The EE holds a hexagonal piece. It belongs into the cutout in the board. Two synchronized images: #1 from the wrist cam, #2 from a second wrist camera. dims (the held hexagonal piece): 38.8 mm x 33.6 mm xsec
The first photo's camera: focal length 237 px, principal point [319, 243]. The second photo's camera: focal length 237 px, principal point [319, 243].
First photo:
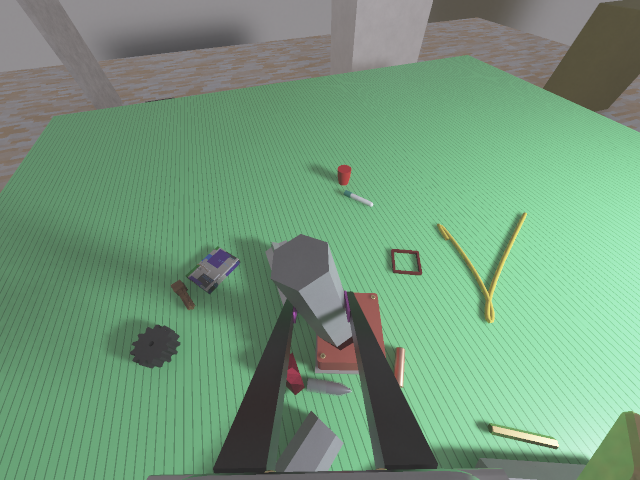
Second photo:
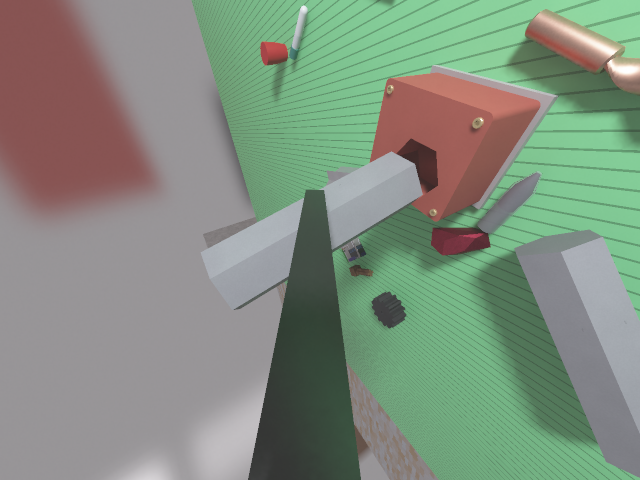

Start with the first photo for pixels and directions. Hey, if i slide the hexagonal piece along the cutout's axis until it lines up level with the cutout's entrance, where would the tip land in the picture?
[335, 329]

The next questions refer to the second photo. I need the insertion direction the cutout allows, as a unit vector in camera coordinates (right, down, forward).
[0.85, -0.36, 0.38]

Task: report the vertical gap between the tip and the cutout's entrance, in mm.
10.7 mm

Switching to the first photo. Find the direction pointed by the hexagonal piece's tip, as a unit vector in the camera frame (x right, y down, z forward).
[0.22, 0.58, 0.79]

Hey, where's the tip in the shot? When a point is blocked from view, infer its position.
[335, 326]

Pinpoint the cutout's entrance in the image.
[339, 329]

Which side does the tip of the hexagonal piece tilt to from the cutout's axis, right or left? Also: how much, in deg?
Right, 12°

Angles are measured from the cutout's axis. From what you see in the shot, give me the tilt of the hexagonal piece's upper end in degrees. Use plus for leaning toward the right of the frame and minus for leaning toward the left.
-12°

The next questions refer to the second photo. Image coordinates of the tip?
[399, 180]

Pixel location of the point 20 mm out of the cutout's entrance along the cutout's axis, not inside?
[391, 178]

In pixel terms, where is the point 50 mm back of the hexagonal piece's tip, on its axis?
[337, 216]

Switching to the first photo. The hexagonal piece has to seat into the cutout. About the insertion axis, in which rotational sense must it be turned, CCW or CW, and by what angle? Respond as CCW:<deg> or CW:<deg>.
CW:2

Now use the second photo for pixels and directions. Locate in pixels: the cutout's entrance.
[413, 170]

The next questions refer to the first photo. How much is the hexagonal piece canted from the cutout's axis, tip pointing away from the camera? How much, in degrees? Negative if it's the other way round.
3

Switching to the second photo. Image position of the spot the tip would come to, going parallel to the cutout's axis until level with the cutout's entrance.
[411, 176]

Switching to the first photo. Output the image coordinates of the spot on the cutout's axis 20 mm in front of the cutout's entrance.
[340, 323]
